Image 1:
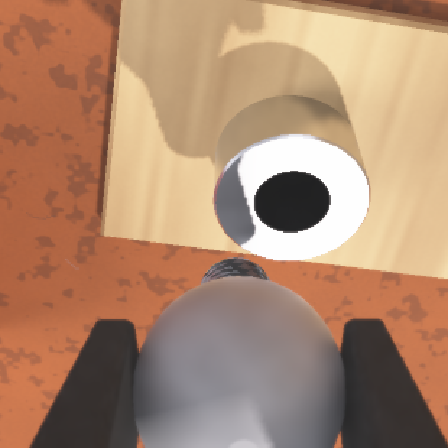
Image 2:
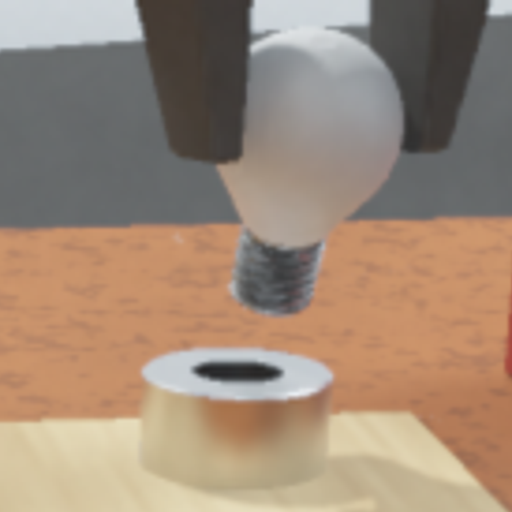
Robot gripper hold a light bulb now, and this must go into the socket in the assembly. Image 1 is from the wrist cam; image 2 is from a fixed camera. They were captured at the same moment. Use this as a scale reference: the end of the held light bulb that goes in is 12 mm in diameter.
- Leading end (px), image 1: (235, 290)
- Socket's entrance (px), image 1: (292, 202)
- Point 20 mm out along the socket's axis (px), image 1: (303, 293)
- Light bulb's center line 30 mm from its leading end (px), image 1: (240, 399)
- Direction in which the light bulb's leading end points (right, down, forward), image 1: [-0.04, -0.14, 0.99]
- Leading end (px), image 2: (270, 294)
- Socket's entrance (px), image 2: (237, 371)
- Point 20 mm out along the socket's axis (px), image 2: (246, 226)
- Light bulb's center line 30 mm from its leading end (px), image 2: (309, 107)
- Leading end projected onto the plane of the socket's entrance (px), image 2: (267, 345)
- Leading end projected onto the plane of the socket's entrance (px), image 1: (235, 259)

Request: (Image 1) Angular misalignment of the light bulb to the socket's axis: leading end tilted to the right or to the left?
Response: Left

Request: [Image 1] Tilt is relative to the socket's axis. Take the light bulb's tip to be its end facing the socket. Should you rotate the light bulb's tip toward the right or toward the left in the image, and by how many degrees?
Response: Toward the right, 3°

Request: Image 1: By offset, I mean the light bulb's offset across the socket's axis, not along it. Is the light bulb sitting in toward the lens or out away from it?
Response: out

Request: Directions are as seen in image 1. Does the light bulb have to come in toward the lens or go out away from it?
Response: in

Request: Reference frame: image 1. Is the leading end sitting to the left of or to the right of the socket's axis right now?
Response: Left

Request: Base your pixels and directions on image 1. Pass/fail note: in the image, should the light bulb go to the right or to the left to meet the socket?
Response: To the right

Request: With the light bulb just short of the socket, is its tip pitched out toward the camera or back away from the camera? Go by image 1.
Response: Back away from the camera

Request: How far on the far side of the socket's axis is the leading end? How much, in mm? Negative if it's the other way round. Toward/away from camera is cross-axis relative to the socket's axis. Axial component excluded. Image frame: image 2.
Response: +15
